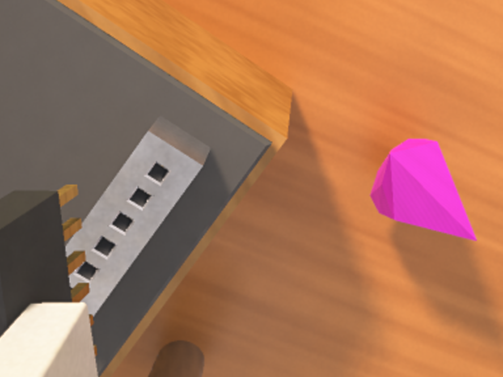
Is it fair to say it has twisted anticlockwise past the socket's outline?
Yes
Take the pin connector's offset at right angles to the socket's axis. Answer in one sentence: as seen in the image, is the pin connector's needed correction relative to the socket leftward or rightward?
Its needed correction is rightward.
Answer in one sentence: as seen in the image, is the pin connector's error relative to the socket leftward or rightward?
Its error is leftward.
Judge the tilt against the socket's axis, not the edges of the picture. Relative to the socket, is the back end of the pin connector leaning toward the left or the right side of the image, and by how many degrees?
Toward the left side, 11 degrees
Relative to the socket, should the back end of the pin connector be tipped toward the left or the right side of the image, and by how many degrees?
Toward the right side, 11 degrees
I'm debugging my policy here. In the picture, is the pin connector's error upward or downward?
Downward
